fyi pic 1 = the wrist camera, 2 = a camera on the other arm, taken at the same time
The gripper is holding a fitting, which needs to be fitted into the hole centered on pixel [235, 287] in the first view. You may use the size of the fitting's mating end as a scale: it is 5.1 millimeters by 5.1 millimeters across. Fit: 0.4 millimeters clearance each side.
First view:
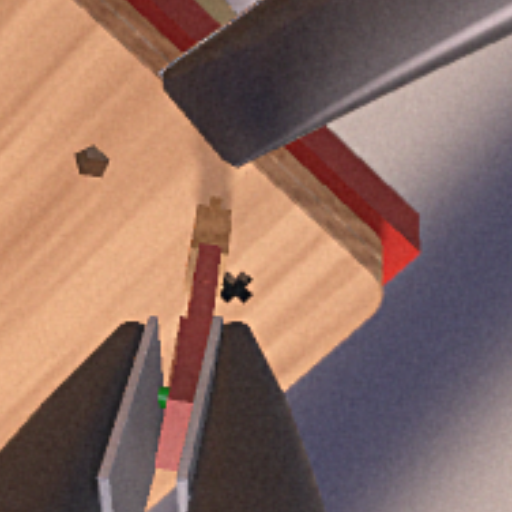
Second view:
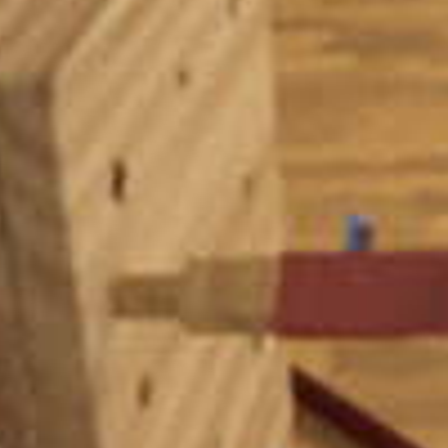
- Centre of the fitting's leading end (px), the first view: (213, 211)
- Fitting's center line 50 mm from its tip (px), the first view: (187, 402)
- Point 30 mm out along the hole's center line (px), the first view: (214, 385)
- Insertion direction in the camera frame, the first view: [0.00, -0.47, 0.88]
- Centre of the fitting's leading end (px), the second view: (114, 297)
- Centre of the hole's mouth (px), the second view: (119, 181)
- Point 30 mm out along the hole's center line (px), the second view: (382, 197)
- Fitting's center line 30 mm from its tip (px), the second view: (376, 294)
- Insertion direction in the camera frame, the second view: [-0.99, -0.08, 0.14]
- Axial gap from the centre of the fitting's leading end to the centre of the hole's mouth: 0 mm
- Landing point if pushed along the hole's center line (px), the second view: (112, 297)
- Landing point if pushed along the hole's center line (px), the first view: (213, 210)
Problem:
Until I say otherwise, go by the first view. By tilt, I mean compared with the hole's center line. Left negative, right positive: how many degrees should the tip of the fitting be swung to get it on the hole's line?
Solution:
3°
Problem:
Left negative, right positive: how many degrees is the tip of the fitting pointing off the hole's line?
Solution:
-3°
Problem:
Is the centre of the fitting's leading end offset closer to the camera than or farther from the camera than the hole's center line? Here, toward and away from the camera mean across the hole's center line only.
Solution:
Closer
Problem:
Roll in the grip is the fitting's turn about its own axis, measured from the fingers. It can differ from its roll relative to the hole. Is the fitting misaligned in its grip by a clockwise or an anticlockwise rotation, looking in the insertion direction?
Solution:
Clockwise
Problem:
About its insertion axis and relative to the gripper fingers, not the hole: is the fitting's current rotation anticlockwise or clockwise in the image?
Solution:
clockwise
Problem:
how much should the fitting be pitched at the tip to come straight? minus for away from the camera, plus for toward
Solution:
-3°
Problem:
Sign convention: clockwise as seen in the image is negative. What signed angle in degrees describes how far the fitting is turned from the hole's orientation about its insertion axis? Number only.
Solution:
32
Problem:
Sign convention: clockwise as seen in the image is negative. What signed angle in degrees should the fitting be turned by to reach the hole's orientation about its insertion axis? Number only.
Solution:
-32
